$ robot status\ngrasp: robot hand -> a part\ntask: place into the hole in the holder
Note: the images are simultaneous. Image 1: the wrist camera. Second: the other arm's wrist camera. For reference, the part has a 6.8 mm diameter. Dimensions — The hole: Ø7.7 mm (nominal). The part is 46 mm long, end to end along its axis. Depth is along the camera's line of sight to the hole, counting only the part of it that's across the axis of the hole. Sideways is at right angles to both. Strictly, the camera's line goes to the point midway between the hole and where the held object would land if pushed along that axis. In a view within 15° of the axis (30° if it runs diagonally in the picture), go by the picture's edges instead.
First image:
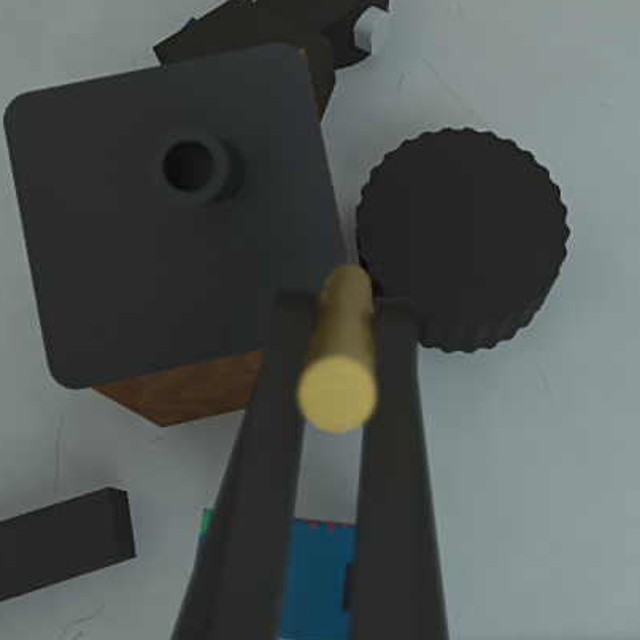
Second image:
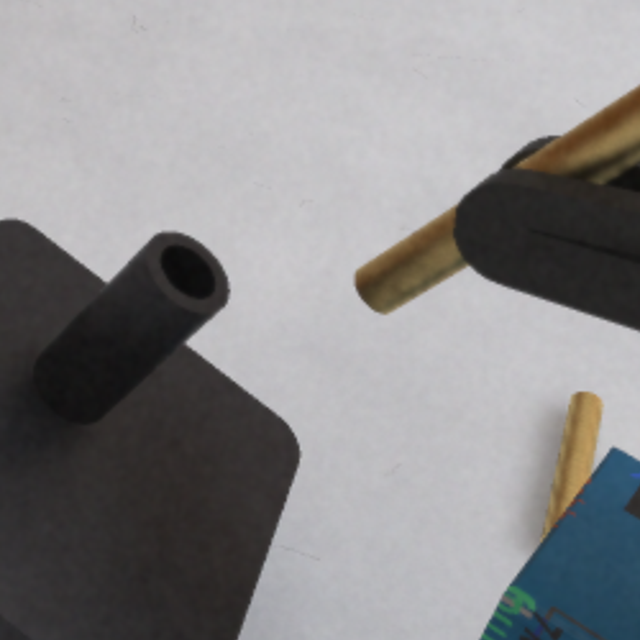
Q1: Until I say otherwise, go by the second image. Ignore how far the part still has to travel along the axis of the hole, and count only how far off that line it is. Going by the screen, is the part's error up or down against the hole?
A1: The error is down on the screen.
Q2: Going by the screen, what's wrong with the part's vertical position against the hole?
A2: It's low
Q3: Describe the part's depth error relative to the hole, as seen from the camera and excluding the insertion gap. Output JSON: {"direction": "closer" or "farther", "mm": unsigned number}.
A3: {"direction": "farther", "mm": 24.5}
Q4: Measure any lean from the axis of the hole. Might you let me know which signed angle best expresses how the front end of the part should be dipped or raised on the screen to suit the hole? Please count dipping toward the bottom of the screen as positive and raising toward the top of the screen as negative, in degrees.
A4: +6°
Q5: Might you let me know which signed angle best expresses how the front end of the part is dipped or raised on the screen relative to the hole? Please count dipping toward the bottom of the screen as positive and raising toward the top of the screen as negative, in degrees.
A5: -6°
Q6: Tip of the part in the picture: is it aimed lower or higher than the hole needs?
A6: higher
